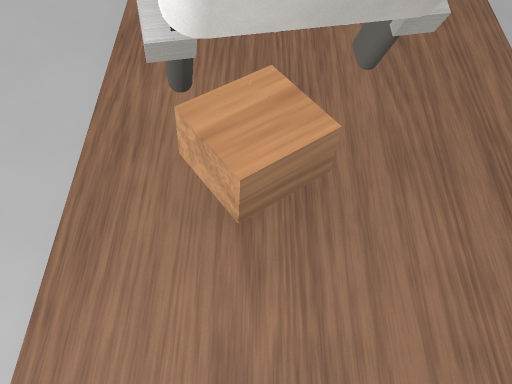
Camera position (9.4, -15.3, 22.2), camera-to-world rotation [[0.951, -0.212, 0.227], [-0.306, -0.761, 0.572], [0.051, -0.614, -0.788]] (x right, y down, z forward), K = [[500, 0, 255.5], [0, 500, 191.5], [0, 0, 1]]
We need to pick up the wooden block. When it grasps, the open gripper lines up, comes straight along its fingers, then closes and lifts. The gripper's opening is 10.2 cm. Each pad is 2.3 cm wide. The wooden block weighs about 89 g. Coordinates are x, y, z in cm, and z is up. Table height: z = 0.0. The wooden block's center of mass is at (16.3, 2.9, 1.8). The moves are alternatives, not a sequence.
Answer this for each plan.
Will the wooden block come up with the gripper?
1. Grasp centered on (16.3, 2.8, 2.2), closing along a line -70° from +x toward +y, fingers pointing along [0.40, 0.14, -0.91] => Yes
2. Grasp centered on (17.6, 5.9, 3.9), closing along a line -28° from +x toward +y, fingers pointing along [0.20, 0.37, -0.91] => No
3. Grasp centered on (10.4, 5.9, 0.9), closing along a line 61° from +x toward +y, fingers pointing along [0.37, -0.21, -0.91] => No
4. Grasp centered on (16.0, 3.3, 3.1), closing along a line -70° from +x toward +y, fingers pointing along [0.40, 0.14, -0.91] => Yes
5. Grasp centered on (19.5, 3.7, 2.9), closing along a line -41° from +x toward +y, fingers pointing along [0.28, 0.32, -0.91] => No
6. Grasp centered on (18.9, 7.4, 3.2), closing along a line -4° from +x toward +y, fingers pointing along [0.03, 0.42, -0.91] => No
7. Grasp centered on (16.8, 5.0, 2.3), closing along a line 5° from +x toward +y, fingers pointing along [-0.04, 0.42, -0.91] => Yes
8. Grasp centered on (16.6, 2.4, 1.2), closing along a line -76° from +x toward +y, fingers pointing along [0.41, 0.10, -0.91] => Yes
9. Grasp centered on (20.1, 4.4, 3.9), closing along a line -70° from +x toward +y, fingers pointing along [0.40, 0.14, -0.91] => No
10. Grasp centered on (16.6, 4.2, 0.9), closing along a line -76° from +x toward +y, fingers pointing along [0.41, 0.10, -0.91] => Yes
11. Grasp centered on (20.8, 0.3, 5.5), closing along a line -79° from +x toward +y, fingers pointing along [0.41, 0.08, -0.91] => No
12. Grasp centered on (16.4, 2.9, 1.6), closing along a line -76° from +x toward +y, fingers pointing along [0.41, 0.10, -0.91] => Yes
